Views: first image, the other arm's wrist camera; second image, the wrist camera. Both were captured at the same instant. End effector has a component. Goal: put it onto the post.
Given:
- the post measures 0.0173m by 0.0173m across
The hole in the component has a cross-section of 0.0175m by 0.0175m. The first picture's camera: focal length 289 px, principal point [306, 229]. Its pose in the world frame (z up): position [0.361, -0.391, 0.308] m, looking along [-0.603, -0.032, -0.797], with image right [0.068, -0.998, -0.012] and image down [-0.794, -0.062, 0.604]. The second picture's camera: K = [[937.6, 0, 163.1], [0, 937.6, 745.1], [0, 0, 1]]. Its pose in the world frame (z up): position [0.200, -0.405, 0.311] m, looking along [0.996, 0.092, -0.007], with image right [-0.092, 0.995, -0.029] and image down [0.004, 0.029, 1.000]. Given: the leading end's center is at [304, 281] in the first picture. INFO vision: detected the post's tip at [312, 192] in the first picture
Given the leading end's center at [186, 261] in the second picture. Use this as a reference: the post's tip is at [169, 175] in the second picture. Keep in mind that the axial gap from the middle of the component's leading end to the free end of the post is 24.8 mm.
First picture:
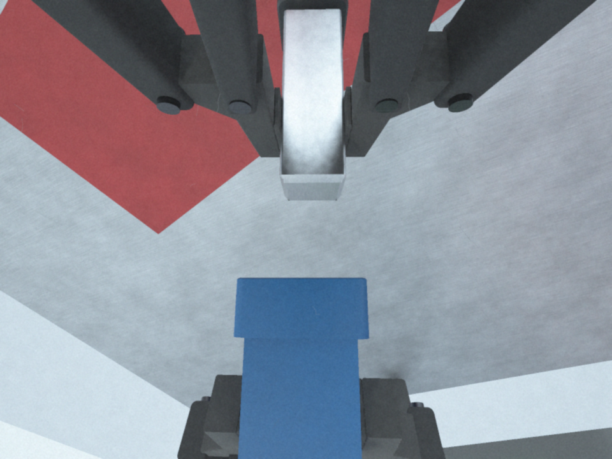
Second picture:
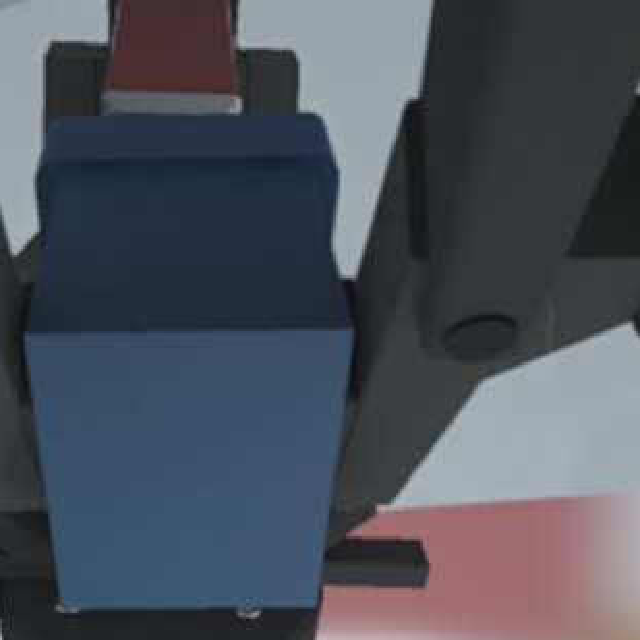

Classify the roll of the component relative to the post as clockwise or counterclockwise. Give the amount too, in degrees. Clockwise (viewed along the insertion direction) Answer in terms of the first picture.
Counterclockwise, 3°
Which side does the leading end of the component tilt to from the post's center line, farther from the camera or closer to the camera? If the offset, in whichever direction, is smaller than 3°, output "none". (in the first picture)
none
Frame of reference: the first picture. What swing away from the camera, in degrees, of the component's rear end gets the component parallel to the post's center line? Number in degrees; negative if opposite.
0
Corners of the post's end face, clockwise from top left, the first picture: [283, 182], [342, 181], [337, 201], [288, 201]
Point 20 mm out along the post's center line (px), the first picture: [312, 263]
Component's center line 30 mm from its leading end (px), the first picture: [304, 408]
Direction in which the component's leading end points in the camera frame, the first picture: [0.00, -0.97, 0.23]
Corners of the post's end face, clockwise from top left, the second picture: [110, 106], [232, 110], [223, 239], [112, 235]
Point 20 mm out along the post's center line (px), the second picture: [168, 241]
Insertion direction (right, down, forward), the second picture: [0.01, -0.77, 0.64]
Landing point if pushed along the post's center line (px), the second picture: [185, 177]
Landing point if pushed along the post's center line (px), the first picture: [305, 192]
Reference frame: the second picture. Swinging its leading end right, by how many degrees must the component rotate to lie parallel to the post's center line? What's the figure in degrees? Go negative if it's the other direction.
0
